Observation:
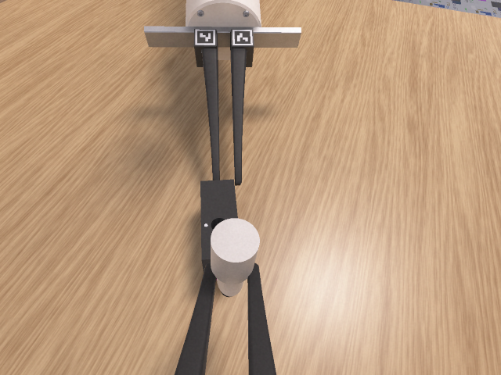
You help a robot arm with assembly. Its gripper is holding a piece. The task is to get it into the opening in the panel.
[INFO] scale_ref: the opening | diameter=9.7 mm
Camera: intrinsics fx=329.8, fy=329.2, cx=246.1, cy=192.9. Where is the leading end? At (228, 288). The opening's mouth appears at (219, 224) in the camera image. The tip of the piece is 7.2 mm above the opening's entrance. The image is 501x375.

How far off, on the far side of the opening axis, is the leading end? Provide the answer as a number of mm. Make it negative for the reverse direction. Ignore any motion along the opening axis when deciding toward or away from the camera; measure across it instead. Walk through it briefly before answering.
Leading end at (228, 288), opening at (219, 224)
Gap along the axis ≈ 7.2 mm
Pushed straight in, it lands at (229, 294)
Its miss has a component of 69.7 px closer to the camera
Scale that way ≈ 1.67 px/mm
Offset = 69.7 / 1.67 = 41.7 mm
Answer: -41.7

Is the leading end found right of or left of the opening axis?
Right

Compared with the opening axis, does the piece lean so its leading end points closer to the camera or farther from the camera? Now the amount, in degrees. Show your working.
Leading end at (228, 288)
50 mm back along its center line: (235, 241)
If it were straight, that would be at (227, 232)
The difference has a component of 8.8 px closer to the camera
At about 2.39 px/mm, that's 8.8 / 2.39 = 3.7 mm
Its back end leans asin(3.7 / 50) = 4° that way, so its leading end points farther from the camera
Answer: Farther, 4°

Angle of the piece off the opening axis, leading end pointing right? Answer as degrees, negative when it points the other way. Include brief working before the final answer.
Leading end at (228, 288)
50 mm back along its center line: (235, 241)
If it were straight, that would be at (227, 232)
The difference has a component of 6.8 px right
At about 2.79 px/mm, that's 6.8 / 2.79 = 2.4 mm
Its back end leans asin(2.4 / 50) = 3° that way, so its leading end points left
Answer: -3

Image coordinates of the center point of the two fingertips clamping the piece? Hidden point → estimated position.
(232, 266)

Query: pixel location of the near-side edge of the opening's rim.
(219, 231)

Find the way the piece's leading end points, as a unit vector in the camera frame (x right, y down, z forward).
[-0.09, 0.57, 0.81]

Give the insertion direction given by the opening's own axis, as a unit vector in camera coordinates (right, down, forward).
[-0.03, 0.63, 0.78]

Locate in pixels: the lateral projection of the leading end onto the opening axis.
(218, 217)
